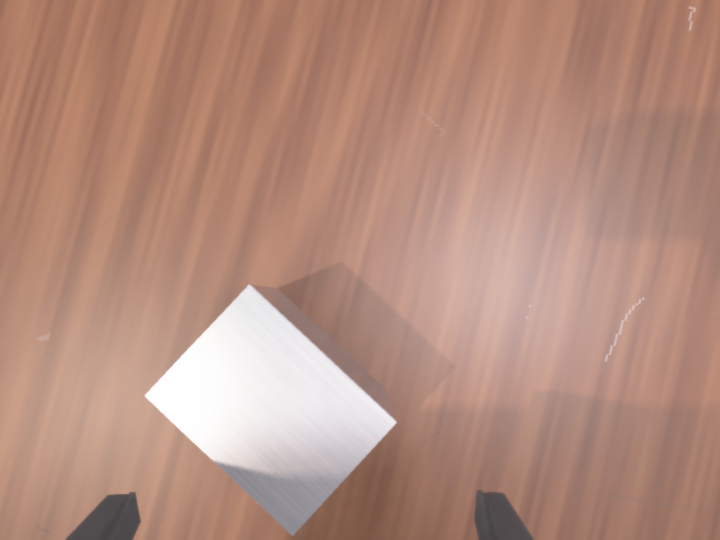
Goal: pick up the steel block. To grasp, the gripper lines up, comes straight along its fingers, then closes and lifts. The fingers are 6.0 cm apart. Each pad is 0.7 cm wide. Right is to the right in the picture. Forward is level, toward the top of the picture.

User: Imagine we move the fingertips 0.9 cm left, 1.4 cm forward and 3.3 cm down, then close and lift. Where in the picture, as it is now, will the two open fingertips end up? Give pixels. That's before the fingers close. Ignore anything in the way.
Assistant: (151, 398) and (407, 397)

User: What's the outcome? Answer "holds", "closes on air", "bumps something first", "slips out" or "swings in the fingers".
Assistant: holds
